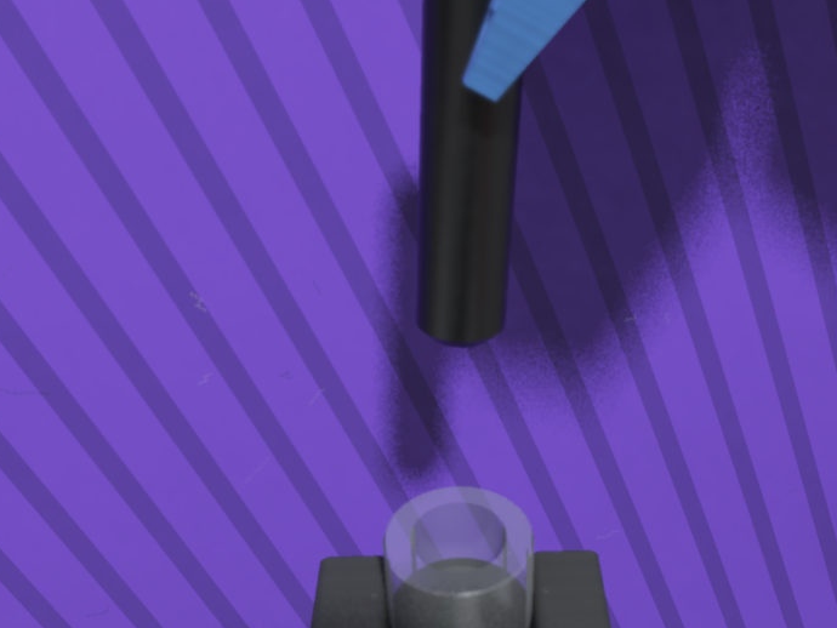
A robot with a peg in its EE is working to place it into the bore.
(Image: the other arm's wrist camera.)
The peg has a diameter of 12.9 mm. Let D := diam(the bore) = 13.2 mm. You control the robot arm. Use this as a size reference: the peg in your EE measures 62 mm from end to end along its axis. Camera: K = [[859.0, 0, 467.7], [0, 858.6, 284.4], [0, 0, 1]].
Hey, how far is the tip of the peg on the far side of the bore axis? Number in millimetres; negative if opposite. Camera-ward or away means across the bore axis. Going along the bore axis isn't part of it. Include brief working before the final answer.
Tip at [460, 332], bore at [458, 535]
Gap along the axis ≈ 21.7 mm
Pushed straight in, it lands at [462, 451]
Its miss has a component of 83.4 px to the far side
Scale that way ≈ 4.64 px/mm
Offset = 83.4 / 4.64 = 18.0 mm
Answer: 18.0

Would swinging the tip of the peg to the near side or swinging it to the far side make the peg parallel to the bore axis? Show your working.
Tip at [460, 332]
30 mm back along its center line: [469, 127]
If it were straight, that would be at [455, 130]
The difference has a component of 3.5 px to the far side
At about 2.4 px/mm, that's 3.5 / 2.4 = 1.5 mm
Its rear end leans asin(1.5 / 30) = 3° that way, so its tip points to the near side
Answer: Far side

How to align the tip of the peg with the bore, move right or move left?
Left

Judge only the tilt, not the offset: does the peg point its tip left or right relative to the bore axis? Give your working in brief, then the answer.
Tip at [460, 332]
30 mm back along its center line: [469, 127]
If it were straight, that would be at [455, 130]
The difference has a component of 14.3 px right
At about 7.8 px/mm, that's 14.3 / 7.8 = 1.8 mm
Its rear end leans asin(1.8 / 30) = 3° that way, so its tip points left
Answer: Left
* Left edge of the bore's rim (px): [410, 536]
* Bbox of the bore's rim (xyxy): [410, 502, 506, 572]
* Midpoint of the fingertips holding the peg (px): [474, 80]
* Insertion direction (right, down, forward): [0.01, 0.88, 0.47]
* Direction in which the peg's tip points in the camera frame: [-0.05, 0.91, 0.42]
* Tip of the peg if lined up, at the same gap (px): [455, 406]
